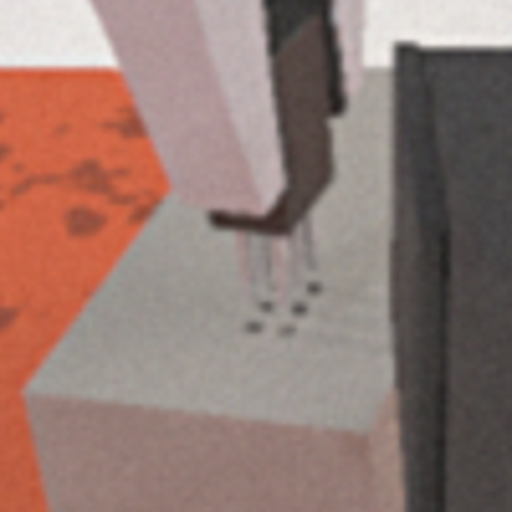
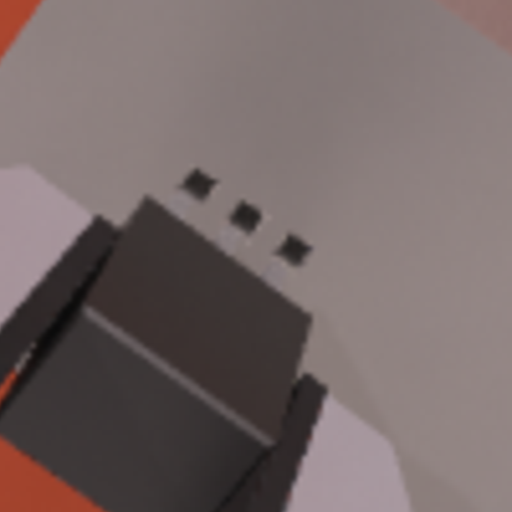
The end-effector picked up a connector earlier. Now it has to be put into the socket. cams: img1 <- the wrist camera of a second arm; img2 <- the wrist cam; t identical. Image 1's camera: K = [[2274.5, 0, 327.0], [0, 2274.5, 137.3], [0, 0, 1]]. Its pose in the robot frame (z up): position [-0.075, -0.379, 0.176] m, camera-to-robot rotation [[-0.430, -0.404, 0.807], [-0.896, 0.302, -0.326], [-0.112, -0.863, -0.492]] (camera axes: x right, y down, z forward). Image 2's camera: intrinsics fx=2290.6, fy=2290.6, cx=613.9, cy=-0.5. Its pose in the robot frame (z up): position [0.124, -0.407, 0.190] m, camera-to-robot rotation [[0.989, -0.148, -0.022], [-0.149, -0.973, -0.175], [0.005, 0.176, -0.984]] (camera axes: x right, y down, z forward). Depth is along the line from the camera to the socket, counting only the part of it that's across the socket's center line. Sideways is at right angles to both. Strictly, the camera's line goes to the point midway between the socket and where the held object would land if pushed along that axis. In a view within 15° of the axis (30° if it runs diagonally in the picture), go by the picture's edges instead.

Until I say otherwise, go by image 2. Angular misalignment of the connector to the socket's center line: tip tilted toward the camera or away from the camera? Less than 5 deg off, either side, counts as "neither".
neither
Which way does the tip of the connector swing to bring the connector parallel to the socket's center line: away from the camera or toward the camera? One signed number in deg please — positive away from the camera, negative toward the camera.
+1.2
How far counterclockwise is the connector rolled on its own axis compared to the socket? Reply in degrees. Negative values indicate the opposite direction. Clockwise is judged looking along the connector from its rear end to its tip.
-2.7
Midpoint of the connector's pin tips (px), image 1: [282, 283]
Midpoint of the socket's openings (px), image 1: [283, 306]
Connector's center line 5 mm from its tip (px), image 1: [277, 238]
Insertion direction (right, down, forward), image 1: [0.11, 0.86, 0.49]
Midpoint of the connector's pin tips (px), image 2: [210, 257]
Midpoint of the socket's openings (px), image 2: [229, 242]
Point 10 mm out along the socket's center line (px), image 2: [200, 291]
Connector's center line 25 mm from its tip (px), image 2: [136, 423]
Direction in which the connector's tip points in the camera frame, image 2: [-0.03, -0.21, 0.98]
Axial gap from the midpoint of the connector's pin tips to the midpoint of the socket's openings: 2.9 mm
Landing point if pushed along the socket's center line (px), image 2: [218, 244]
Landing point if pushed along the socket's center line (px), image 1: [286, 309]
